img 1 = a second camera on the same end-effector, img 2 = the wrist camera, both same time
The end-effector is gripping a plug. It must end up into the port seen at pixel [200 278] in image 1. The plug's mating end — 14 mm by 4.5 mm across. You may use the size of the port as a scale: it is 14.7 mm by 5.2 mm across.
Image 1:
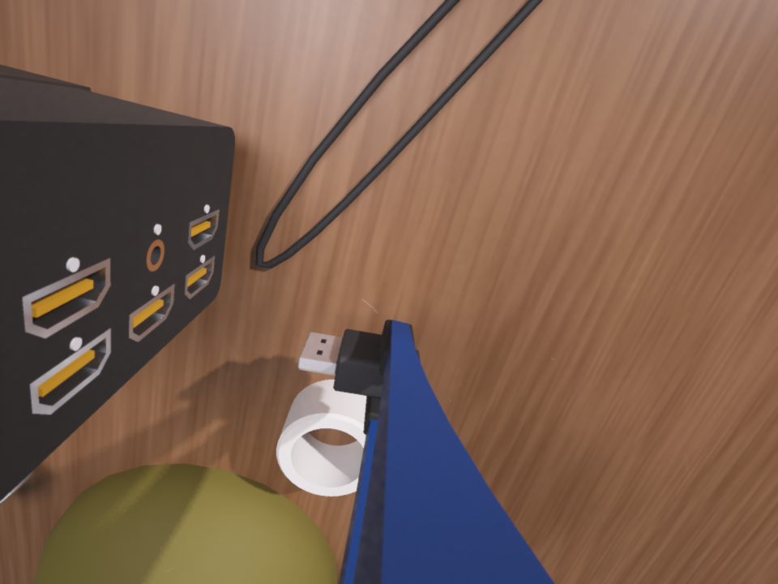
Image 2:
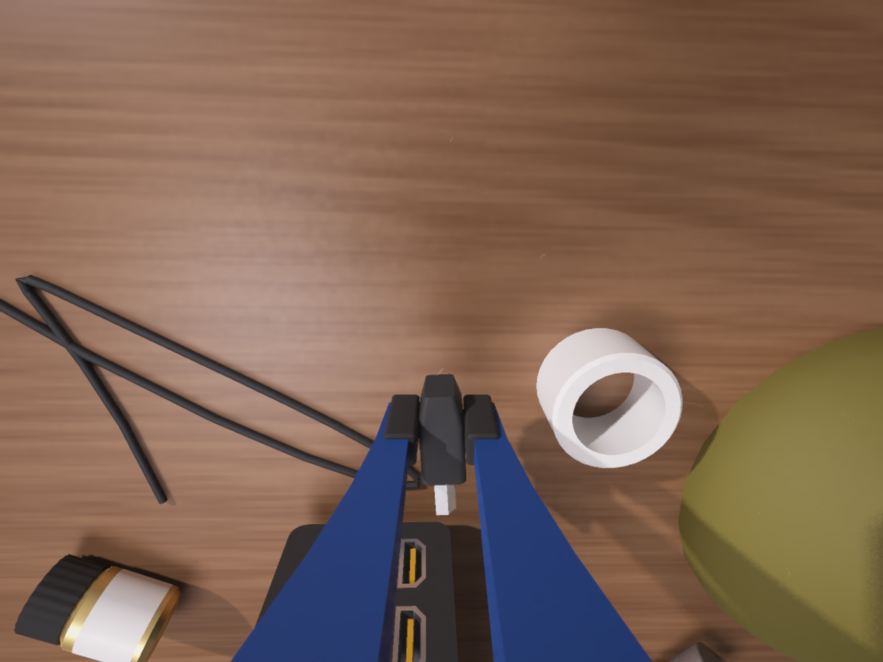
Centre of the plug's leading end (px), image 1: [303, 351]
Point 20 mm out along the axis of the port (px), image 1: [276, 295]
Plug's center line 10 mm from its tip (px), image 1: [343, 358]
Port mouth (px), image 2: [412, 561]
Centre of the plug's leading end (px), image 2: [446, 494]
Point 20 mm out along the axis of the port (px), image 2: [411, 504]
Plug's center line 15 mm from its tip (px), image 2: [442, 441]
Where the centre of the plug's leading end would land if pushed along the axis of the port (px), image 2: [445, 591]
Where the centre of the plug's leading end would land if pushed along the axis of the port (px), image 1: [180, 325]
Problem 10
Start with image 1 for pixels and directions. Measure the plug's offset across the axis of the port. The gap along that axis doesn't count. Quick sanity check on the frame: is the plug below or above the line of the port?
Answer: Below
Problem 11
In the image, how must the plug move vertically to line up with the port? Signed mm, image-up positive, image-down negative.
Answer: +12.6 mm
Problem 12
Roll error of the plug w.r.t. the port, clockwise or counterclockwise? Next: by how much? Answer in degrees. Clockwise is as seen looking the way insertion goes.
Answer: 1.7 degrees clockwise
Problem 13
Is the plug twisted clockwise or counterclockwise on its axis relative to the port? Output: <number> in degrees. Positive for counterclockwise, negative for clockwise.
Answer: -1.7
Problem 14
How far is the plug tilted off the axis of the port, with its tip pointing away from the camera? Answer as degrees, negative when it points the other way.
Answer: 1.3
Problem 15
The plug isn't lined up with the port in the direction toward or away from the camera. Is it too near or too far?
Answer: Too near
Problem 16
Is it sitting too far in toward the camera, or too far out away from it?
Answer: Too far in toward the camera
